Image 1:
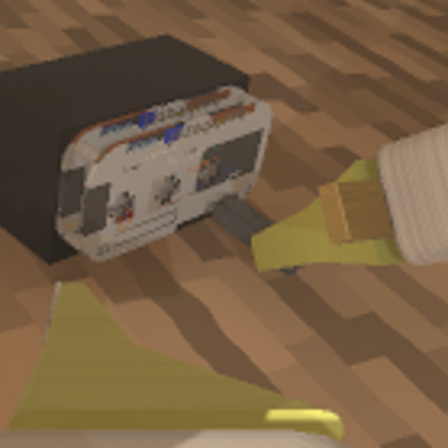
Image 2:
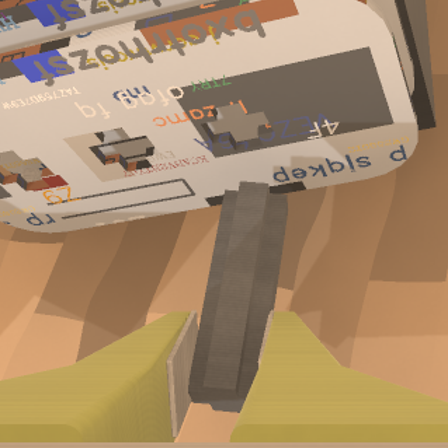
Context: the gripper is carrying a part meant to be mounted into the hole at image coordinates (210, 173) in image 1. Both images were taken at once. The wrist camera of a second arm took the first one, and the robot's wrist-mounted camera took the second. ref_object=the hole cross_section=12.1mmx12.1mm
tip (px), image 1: (223, 207)
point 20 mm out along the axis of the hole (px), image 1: (249, 197)
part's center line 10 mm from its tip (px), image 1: (240, 219)
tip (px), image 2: (257, 200)
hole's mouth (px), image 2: (237, 128)
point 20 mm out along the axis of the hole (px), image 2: (231, 218)
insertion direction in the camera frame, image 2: [0.00, -0.89, 0.46]
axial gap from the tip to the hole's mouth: 9.0 mm
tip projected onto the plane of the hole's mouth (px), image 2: (258, 162)
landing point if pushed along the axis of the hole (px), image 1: (206, 196)
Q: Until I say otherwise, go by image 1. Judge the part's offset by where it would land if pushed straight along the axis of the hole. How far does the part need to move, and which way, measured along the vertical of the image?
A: 8.4 mm toward the top
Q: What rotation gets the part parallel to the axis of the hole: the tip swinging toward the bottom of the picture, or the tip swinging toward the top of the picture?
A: down
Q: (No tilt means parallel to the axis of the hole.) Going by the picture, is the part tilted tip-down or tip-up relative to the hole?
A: tip-up
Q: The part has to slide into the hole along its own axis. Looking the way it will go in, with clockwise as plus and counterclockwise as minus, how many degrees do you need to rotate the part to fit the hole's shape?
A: -15.9°
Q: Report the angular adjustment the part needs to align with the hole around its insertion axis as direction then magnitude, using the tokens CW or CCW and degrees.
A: CCW 15.9
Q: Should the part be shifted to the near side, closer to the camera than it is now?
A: Yes
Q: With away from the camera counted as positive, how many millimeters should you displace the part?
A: -6.2 mm
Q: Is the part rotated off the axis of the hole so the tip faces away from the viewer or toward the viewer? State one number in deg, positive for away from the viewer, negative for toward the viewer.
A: 5.0
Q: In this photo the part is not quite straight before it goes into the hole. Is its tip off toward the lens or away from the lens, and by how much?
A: Away from the lens, 5.0°
